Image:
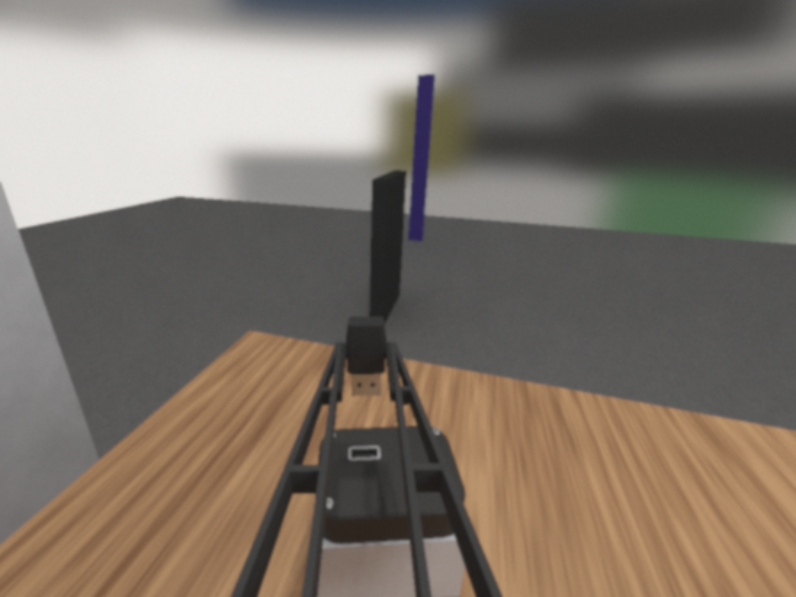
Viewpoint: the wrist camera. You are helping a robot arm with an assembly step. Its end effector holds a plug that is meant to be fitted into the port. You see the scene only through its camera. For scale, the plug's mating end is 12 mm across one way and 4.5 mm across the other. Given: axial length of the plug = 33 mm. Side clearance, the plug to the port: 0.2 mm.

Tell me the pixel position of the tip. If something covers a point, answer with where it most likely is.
[366, 392]
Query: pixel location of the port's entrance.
[364, 453]
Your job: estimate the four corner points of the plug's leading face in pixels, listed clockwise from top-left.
[351, 389], [380, 388], [380, 396], [351, 396]
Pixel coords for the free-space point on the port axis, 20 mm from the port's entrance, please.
[364, 419]
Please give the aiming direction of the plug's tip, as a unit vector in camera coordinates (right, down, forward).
[0.00, 0.94, 0.34]
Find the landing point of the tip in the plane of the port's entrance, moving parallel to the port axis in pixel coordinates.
[364, 462]
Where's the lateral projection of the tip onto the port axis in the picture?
[365, 384]
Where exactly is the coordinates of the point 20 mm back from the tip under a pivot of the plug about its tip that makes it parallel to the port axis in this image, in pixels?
[366, 351]
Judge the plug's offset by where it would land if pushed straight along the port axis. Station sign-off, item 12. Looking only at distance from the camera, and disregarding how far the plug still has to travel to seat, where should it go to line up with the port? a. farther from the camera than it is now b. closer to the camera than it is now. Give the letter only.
a
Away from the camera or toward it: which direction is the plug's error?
Toward the camera.
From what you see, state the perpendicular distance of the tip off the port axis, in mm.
5
